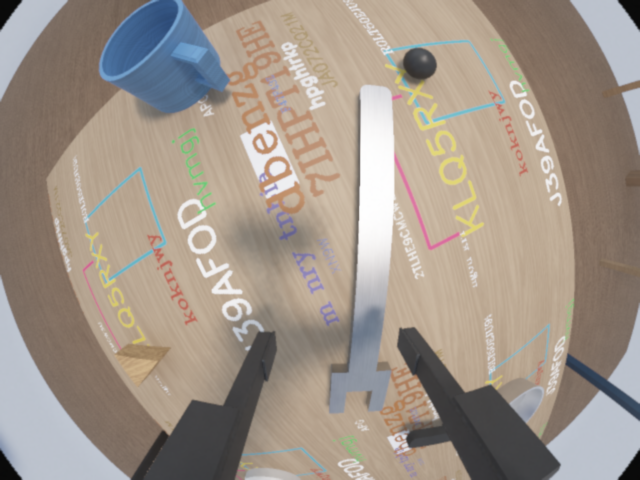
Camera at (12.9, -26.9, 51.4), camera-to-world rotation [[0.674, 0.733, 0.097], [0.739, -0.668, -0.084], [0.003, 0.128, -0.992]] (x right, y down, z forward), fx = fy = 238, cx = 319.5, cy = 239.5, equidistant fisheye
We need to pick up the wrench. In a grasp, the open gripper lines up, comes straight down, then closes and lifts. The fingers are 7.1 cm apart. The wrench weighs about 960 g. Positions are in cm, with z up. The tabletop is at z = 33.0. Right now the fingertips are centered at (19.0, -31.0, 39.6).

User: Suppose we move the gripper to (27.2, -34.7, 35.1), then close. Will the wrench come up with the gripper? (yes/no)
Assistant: no

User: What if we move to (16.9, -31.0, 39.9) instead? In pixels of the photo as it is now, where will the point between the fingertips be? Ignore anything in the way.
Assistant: (312, 319)

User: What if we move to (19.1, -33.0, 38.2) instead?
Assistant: (313, 347)

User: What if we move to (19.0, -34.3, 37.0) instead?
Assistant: (300, 347)

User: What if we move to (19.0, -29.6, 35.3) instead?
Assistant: (348, 298)
